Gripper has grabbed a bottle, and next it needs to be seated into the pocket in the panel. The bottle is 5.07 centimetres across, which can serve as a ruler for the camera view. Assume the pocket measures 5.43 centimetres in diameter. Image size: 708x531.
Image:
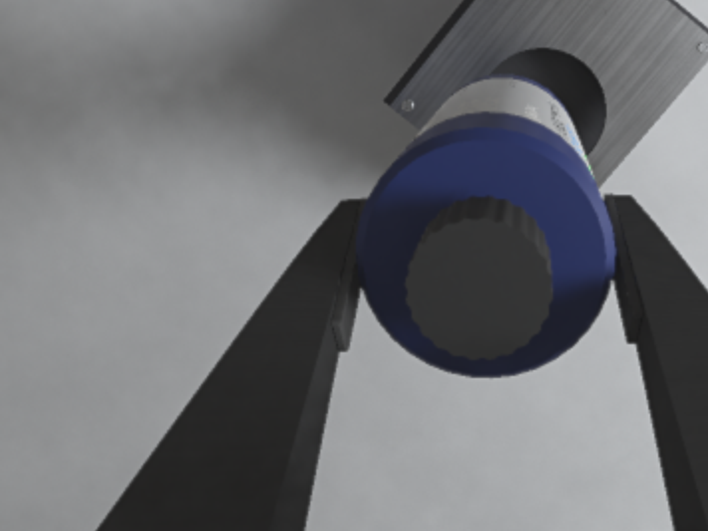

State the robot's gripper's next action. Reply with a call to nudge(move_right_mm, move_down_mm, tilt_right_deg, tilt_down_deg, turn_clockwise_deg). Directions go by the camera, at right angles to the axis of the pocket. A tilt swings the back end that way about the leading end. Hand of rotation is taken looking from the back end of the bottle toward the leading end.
nudge(15.5, -3.8, 1, 1, 0)
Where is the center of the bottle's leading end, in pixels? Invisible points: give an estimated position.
(503, 144)
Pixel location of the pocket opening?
(542, 111)
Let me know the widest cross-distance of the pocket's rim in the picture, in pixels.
129 px
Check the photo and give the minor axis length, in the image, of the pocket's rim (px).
126 px
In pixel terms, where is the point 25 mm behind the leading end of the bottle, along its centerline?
(500, 163)
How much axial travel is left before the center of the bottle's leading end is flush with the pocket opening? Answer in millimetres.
Unclear when looking along the axis: roughly 21 to 47 mm. A look from the side would settle it.
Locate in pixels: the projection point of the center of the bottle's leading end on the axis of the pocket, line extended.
(547, 134)
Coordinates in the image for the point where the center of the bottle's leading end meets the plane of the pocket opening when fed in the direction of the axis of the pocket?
(505, 120)
